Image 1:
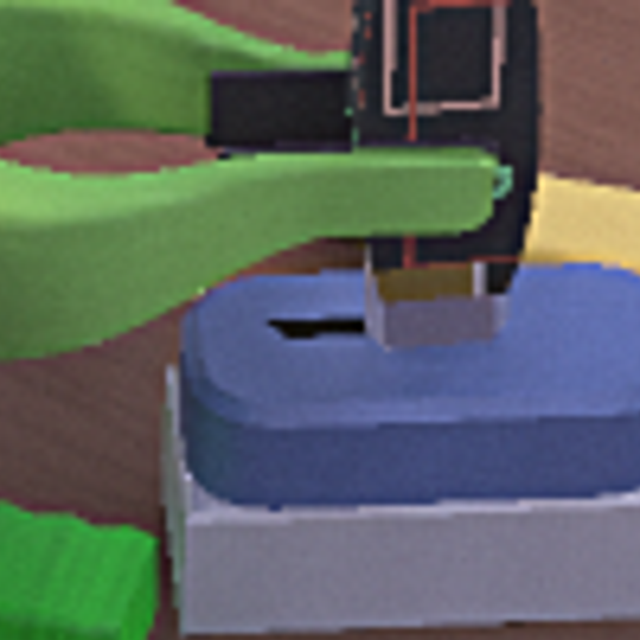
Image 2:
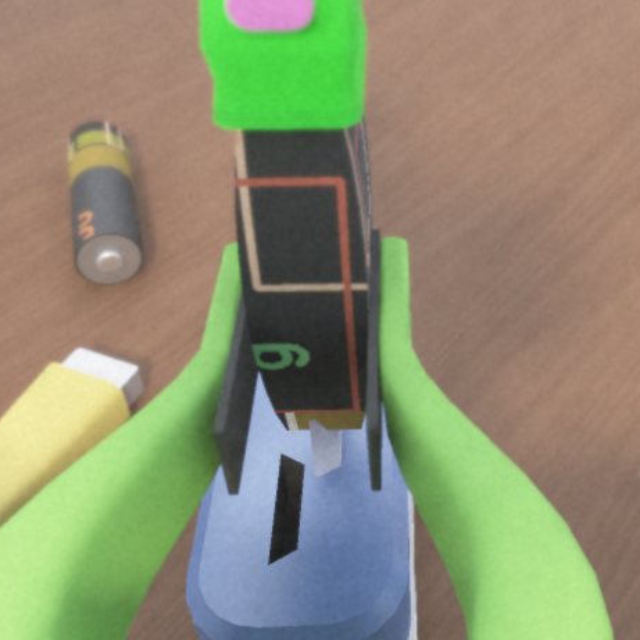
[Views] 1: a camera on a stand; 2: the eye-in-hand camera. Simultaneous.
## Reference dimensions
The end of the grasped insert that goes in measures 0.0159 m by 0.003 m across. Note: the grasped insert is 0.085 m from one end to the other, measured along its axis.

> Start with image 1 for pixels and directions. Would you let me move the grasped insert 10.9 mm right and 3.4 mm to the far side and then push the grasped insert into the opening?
No. That move goes the wrong way. Tilt the grasped insert's tail end 3° right, pivoting on its lower end. Shift the grasped insert 10.9 mm left and 3.4 mm to the far side. Then push it straight in.
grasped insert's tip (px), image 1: (438, 336)
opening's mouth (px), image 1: (340, 327)
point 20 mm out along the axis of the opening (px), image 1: (351, 174)
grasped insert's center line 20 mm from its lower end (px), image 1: (442, 186)
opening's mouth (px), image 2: (288, 505)
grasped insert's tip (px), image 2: (331, 428)
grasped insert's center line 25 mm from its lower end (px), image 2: (317, 291)
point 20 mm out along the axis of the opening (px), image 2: (267, 394)
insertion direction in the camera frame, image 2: [0.03, 0.79, 0.61]
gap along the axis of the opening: 2.1 mm
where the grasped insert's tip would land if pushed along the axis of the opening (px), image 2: (332, 439)
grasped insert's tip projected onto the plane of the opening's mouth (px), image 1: (436, 352)
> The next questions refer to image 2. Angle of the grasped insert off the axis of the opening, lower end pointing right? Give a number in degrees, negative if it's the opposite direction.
-1
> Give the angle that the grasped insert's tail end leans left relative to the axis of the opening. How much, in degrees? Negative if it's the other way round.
-1
